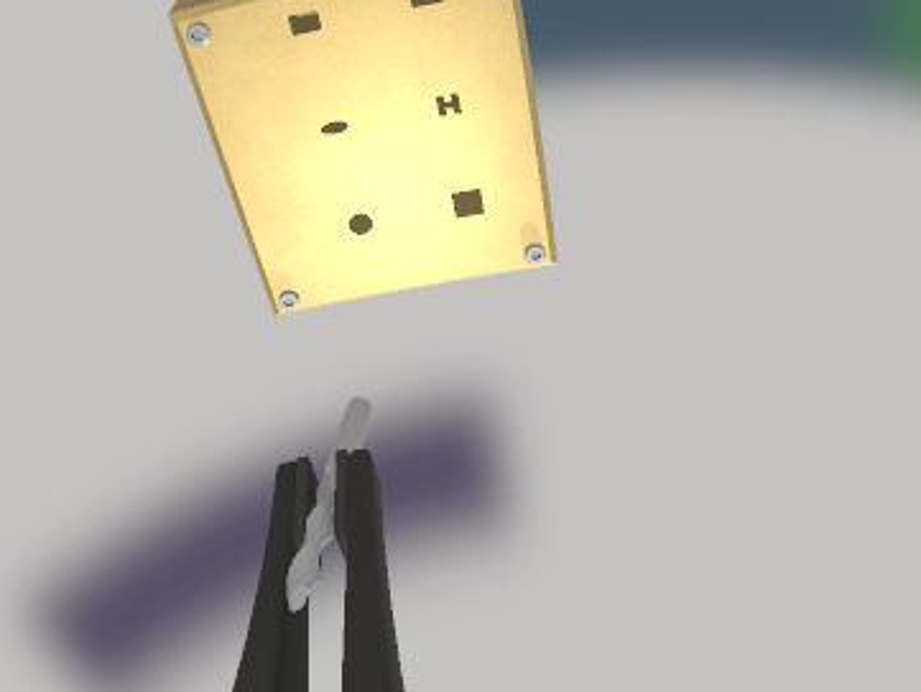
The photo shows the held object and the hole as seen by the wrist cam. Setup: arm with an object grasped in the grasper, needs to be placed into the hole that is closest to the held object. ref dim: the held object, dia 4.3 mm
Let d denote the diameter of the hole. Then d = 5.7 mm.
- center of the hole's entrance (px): (360, 224)
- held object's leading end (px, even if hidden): (359, 407)
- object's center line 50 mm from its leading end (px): (308, 566)
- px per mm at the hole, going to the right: 4.3
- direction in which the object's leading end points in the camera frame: [0.11, -0.49, 0.86]
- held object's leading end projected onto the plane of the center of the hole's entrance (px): (358, 213)
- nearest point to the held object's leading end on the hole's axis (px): (362, 419)
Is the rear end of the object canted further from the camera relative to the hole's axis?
no
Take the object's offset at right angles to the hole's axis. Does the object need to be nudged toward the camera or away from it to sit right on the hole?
Away from it
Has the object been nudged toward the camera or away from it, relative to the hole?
Toward it
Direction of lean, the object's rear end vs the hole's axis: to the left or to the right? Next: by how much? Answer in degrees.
left, 7 deg
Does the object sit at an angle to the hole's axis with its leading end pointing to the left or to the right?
right
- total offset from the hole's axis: 2.8 mm
